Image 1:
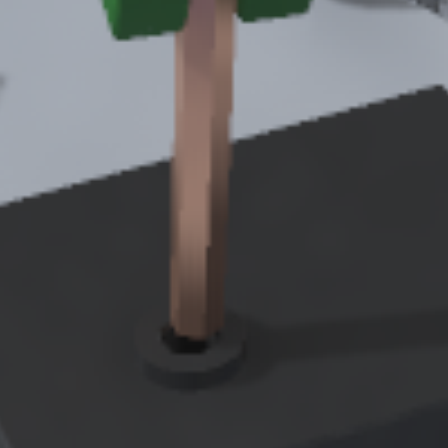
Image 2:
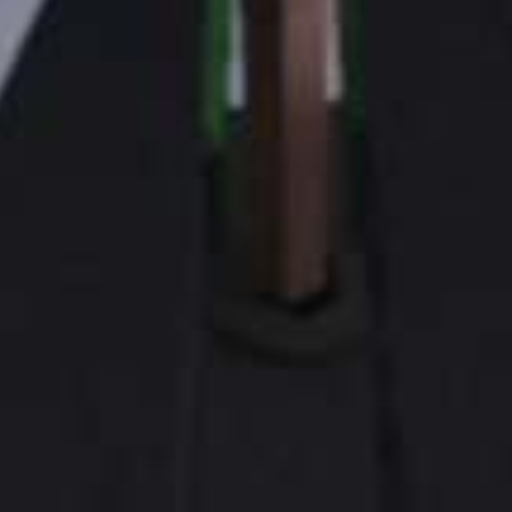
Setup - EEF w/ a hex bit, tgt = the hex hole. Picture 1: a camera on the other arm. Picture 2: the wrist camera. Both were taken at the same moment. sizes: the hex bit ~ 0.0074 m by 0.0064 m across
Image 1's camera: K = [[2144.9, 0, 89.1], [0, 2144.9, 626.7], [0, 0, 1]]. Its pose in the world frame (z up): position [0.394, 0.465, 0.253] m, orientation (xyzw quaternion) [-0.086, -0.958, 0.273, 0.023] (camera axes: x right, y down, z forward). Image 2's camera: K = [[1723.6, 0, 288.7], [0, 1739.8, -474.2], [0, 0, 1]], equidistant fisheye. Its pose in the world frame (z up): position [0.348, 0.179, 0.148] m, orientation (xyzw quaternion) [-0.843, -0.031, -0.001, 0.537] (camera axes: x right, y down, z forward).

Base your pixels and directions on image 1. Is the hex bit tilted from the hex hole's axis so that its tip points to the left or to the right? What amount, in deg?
left, 3°

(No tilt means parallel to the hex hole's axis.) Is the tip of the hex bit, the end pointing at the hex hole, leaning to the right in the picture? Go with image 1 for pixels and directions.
No

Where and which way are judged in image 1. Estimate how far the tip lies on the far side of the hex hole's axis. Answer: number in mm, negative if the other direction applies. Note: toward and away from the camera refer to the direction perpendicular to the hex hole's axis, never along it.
0.2

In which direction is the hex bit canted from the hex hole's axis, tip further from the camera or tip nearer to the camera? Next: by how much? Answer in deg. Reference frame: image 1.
nearer, 3°

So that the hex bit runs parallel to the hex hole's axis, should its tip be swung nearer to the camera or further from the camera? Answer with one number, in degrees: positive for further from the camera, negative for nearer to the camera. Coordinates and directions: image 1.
3
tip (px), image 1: (196, 325)
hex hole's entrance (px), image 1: (189, 334)
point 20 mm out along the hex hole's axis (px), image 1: (185, 216)
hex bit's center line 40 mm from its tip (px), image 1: (204, 64)
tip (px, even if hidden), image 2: (287, 269)
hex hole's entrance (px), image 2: (297, 278)
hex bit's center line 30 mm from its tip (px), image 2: (284, 83)
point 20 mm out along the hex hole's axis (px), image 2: (311, 155)
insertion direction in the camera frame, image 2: [-0.06, 0.82, 0.57]
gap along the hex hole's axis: 1.4 mm
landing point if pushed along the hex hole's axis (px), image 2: (286, 277)
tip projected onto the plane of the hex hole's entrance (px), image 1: (196, 333)

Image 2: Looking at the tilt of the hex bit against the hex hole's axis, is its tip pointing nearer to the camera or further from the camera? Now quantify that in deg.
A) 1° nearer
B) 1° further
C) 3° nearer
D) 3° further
D

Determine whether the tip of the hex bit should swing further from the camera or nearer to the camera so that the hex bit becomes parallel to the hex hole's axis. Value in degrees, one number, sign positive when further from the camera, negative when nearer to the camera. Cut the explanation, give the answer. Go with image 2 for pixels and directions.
-3
